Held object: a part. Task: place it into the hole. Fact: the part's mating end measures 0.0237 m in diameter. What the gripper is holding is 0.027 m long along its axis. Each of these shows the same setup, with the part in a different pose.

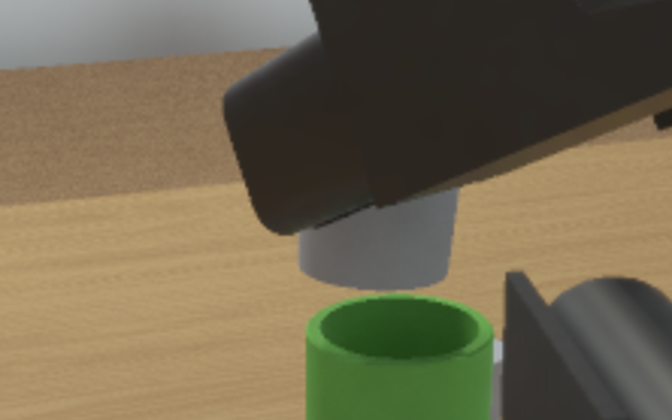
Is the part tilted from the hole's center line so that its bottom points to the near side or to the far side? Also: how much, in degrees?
Near side, 4 degrees
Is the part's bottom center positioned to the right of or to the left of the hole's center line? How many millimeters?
Left, 4.1 mm
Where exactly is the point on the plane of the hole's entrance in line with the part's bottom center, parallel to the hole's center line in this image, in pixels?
[372, 327]

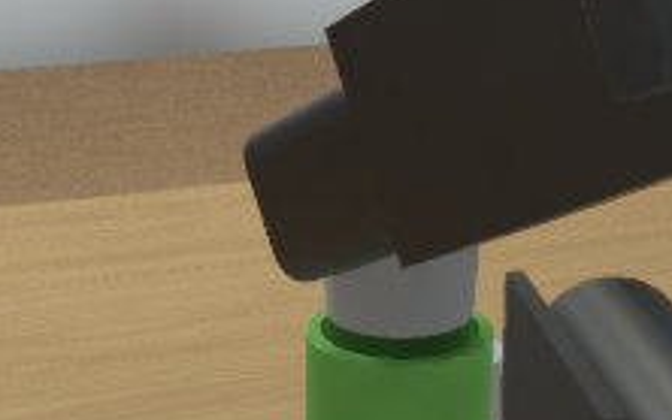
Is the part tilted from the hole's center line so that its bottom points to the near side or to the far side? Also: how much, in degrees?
0 degrees
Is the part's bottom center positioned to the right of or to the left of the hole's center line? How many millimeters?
0.0 mm
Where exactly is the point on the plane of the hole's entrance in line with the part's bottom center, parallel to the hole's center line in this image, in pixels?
[399, 326]

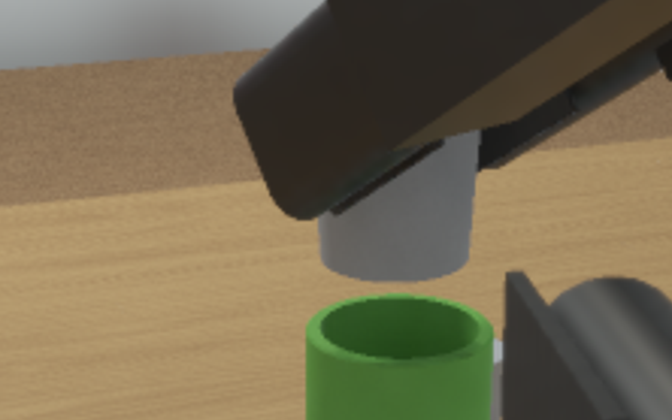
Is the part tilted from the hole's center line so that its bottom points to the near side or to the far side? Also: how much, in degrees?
Far side, 1 degree
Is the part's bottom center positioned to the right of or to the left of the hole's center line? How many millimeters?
Left, 0.9 mm
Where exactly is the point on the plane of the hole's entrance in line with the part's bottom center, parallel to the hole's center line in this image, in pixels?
[393, 321]

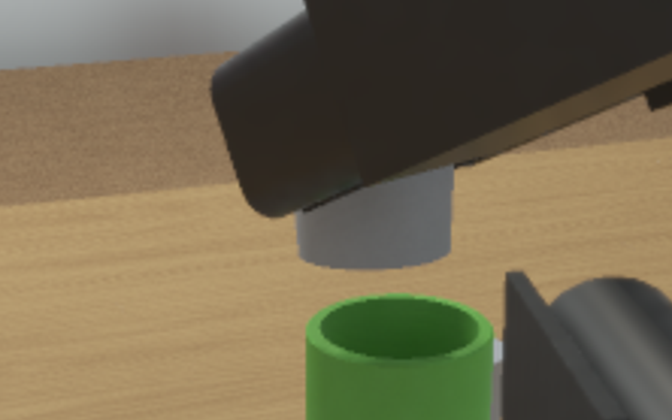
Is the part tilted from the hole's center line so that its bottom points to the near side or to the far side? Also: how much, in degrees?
Near side, 6 degrees
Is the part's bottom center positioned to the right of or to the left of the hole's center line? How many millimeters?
Left, 3.9 mm
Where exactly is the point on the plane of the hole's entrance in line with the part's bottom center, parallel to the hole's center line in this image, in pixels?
[373, 333]

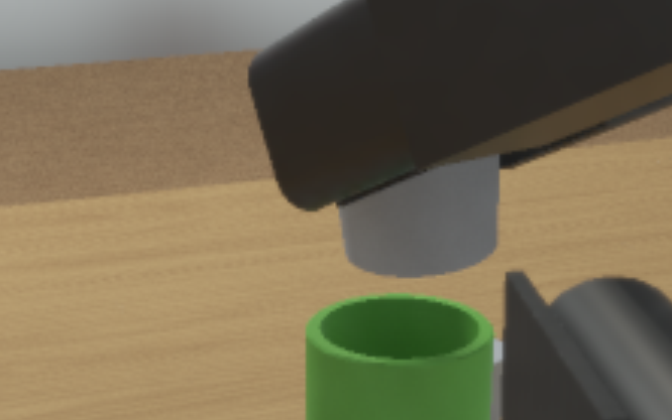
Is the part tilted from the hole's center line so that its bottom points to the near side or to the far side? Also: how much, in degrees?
Far side, 4 degrees
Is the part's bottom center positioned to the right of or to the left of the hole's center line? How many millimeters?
Right, 2.9 mm
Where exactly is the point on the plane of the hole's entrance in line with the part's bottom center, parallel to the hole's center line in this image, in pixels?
[418, 334]
